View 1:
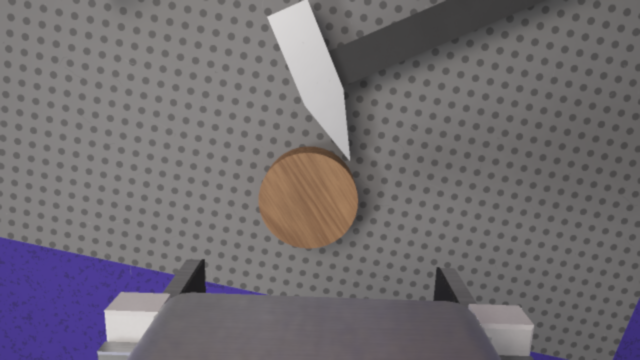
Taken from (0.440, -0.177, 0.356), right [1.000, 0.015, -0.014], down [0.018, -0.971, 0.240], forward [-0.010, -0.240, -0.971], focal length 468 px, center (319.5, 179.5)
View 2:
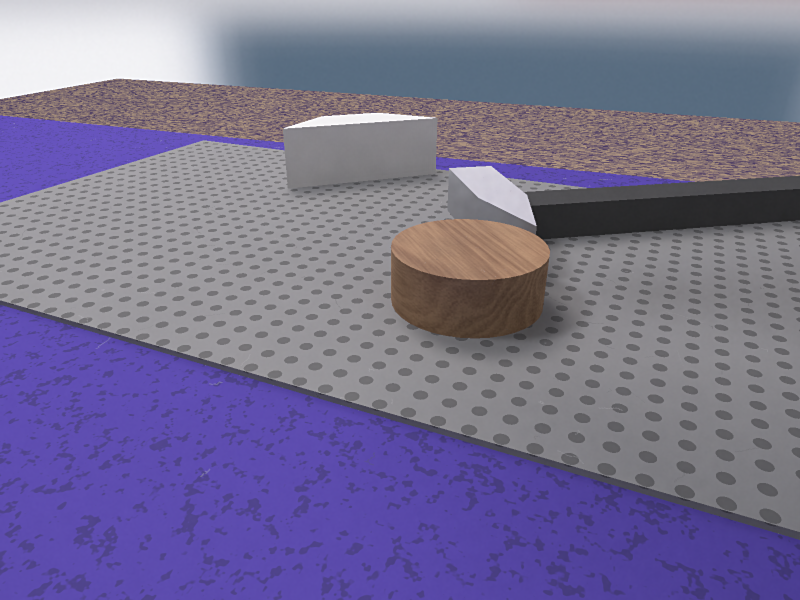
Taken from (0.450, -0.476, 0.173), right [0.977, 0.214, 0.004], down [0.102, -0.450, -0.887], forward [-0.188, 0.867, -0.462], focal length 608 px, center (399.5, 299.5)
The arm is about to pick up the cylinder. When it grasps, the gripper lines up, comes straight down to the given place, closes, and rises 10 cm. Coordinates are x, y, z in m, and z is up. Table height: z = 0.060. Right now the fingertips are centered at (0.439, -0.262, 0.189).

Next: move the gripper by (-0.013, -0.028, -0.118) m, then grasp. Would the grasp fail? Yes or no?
Yes

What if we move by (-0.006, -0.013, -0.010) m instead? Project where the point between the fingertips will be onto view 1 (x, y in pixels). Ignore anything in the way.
(305, 307)

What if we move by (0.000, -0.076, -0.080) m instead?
(319, 343)

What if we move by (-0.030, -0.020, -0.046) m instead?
(259, 282)
